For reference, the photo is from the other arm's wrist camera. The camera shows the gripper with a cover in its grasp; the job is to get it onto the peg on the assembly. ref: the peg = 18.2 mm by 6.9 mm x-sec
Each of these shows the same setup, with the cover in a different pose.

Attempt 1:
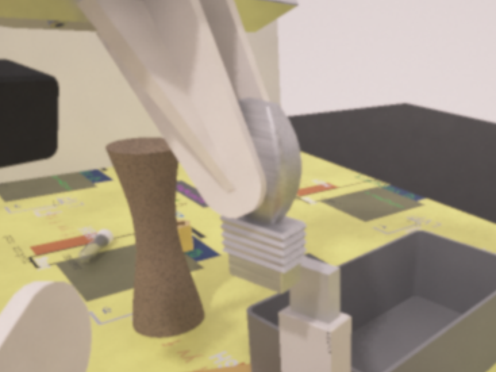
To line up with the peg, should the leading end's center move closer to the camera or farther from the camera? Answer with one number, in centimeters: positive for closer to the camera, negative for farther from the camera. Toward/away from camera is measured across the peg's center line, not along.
-1.26
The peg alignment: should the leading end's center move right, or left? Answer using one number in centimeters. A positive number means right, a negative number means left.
1.70
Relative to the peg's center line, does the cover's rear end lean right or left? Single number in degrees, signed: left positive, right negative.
-1
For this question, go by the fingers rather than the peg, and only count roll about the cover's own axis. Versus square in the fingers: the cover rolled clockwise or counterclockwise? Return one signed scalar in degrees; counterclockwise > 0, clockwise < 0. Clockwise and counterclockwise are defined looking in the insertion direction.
-9
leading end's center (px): (265, 277)
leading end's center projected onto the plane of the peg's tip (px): (265, 282)

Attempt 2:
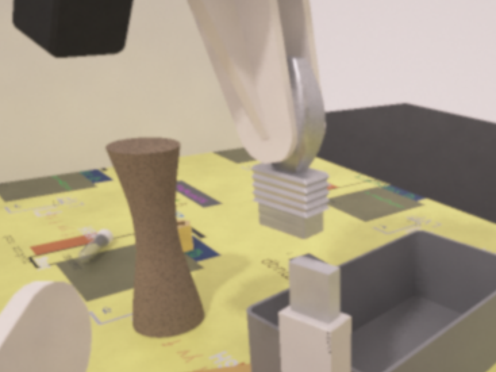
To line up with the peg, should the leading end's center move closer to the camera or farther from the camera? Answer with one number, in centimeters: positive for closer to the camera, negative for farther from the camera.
0.52
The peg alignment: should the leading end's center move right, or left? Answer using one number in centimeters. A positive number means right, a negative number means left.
0.78
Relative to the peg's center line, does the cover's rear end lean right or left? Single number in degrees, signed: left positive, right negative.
-1
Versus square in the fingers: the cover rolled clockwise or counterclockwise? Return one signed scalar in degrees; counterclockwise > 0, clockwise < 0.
-7
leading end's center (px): (291, 227)
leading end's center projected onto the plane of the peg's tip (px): (292, 259)

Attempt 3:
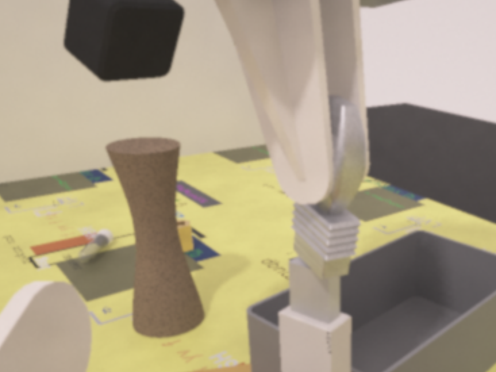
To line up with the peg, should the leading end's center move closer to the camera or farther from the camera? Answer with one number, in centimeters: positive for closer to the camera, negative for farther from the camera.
-0.16
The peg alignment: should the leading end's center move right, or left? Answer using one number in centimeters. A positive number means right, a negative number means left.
-0.21
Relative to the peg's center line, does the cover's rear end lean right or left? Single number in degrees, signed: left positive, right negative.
-7
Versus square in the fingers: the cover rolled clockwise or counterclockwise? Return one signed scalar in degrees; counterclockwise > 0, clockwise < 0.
-23
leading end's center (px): (319, 261)
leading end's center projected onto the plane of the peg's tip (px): (319, 266)

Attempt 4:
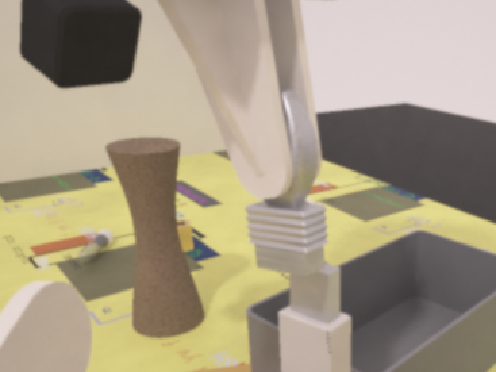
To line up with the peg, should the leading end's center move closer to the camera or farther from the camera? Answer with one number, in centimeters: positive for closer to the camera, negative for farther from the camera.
-0.91
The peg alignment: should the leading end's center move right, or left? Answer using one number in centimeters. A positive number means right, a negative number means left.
0.81
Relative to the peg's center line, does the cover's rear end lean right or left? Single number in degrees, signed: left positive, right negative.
3
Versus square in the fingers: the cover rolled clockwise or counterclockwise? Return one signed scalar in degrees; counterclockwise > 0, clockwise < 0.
0
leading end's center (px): (290, 267)
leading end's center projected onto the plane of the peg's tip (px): (291, 276)

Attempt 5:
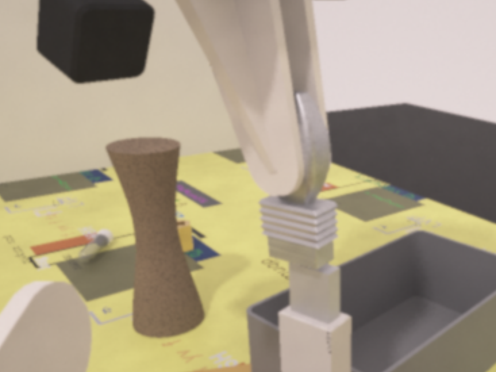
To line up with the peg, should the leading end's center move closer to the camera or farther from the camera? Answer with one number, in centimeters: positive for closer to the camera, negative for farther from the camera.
0.14
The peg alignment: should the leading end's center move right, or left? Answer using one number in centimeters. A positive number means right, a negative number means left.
0.45
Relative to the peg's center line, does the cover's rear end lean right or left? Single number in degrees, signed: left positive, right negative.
2
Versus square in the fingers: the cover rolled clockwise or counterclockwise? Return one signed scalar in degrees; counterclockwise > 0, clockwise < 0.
0
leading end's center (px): (301, 257)
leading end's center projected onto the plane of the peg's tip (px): (301, 263)

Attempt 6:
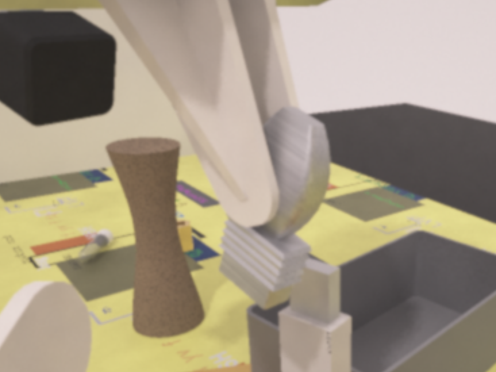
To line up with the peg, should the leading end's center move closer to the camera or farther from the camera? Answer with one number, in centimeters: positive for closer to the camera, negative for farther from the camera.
-2.13
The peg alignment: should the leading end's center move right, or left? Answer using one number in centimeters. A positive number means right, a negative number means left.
2.06
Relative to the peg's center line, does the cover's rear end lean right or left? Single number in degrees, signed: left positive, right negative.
-17
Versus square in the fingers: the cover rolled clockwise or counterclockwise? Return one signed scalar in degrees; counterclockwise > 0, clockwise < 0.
-6
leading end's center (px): (253, 285)
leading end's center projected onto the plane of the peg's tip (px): (254, 296)

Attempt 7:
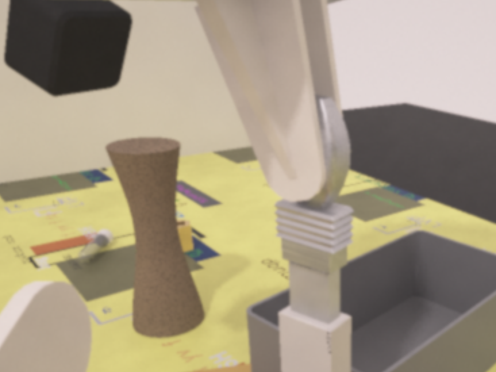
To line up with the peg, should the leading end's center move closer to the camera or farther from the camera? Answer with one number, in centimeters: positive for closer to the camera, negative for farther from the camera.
0.00
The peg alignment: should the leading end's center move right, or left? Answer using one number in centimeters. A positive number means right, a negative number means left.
-0.02
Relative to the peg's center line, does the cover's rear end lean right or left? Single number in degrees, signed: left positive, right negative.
0
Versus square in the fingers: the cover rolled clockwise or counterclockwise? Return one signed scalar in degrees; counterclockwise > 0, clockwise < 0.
-10
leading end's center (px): (314, 261)
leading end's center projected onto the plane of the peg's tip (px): (314, 264)

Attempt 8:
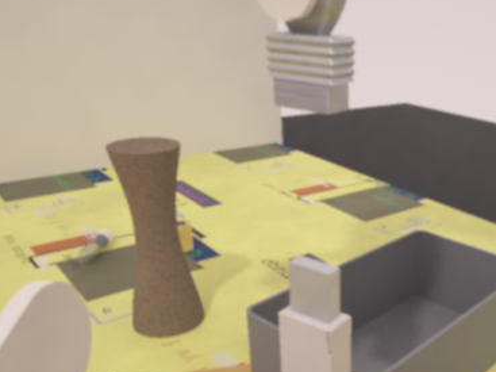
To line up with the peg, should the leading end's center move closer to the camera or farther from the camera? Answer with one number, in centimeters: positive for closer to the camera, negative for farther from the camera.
0.00
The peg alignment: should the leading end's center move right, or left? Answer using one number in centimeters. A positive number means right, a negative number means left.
0.00
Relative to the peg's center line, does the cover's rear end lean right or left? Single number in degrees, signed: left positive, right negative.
0
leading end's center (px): (311, 107)
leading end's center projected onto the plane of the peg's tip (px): (314, 264)
